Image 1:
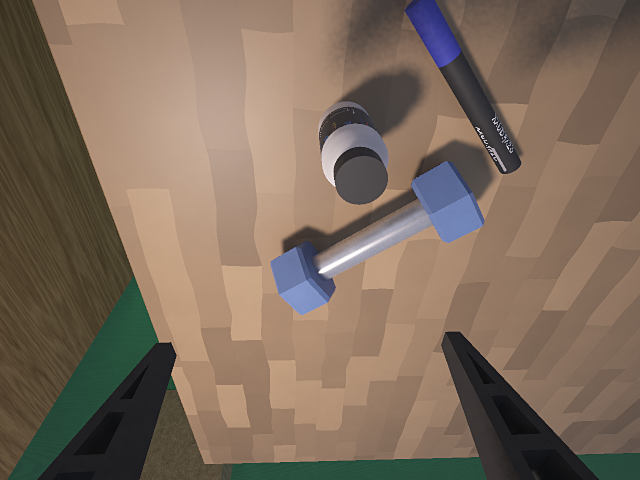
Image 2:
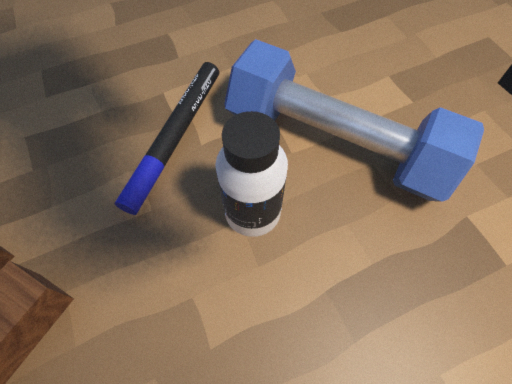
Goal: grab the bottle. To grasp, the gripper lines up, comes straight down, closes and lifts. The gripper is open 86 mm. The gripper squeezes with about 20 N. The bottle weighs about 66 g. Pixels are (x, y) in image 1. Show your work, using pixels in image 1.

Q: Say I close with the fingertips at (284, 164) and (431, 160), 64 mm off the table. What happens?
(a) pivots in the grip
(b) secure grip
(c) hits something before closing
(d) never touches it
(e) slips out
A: Way in: clear.
The fingers overlap it by 24 mm from their tips.
Width at the pads: 36 mm
Once gripped, the pads press on it about 25° from head-on.
Weight: about 66 g
Center of mass: (350, 148), 1 mm horizontally from the middle of where it's gripped
The pads can hold that.
Answer: b
